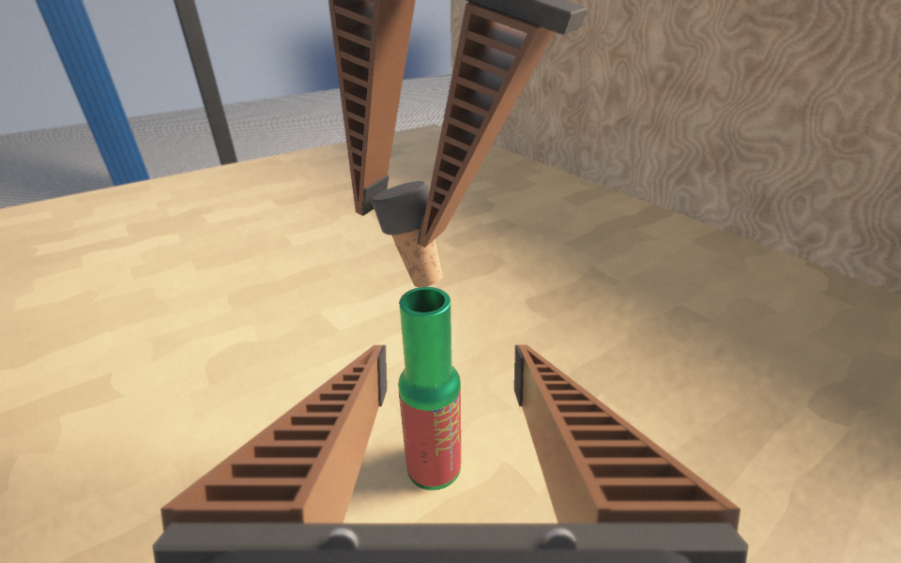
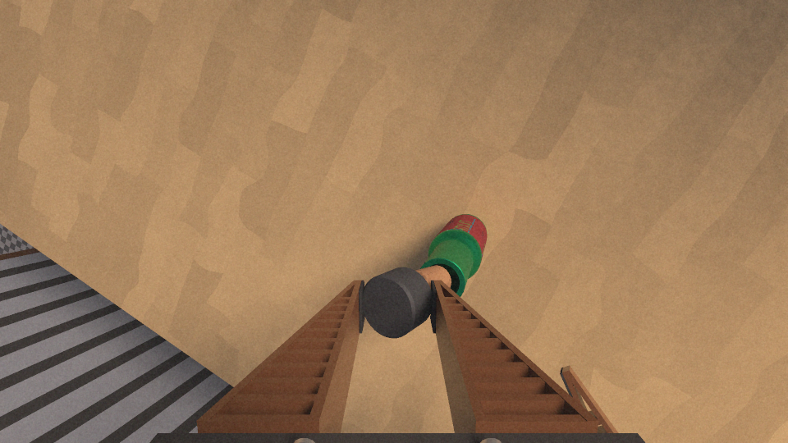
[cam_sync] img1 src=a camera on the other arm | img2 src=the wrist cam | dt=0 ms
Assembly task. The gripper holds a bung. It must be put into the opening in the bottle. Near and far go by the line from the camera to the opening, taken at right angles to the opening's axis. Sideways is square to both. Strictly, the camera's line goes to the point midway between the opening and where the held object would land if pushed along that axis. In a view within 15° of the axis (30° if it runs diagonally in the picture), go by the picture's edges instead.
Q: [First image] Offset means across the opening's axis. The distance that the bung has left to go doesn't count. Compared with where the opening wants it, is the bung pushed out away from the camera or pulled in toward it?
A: Pushed out
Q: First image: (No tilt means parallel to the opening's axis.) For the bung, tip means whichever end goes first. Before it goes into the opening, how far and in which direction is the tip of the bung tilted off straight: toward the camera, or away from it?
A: 10° toward the camera
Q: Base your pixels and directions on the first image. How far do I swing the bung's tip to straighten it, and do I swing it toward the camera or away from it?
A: 10°, away from the camera
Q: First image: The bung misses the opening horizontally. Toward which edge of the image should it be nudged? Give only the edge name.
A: left
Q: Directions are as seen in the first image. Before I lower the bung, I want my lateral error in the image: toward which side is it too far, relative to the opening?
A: The right.
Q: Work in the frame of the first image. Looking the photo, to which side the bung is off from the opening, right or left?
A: Right
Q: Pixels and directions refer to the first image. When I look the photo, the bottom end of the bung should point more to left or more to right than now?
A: left
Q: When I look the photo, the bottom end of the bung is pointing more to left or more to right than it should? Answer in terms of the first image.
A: right
